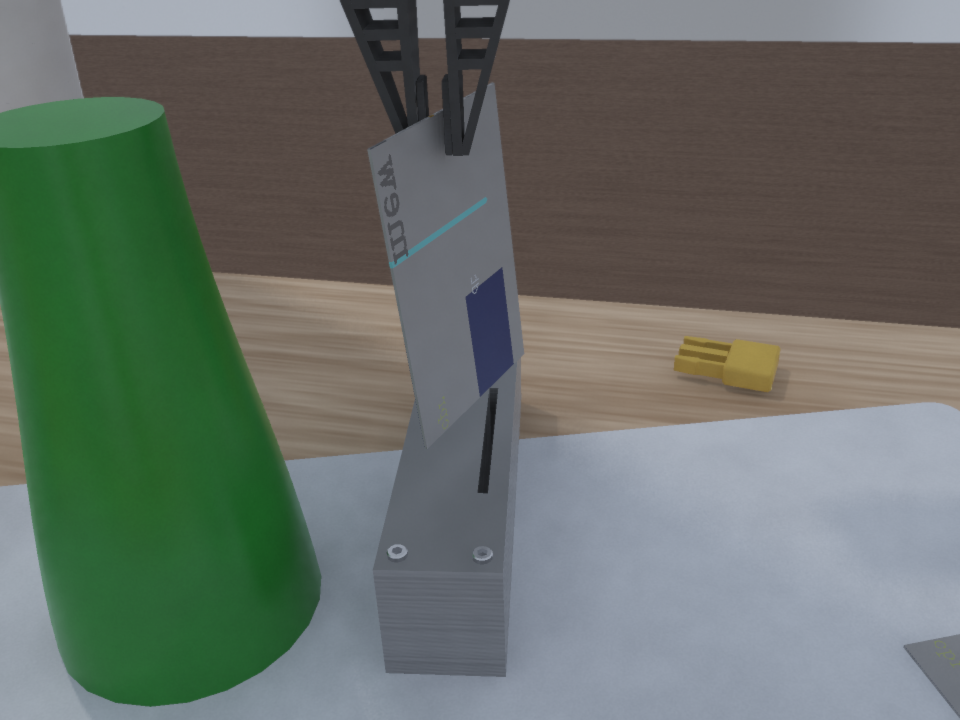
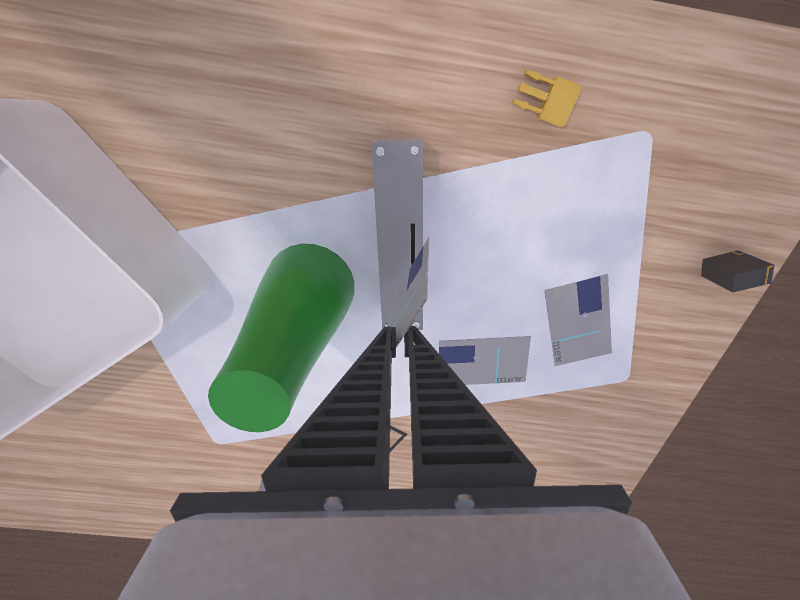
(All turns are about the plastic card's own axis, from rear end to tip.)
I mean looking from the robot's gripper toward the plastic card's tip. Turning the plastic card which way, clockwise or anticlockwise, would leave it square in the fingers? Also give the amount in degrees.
29 deg anticlockwise

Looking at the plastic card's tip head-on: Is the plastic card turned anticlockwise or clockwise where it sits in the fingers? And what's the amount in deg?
29 deg anticlockwise
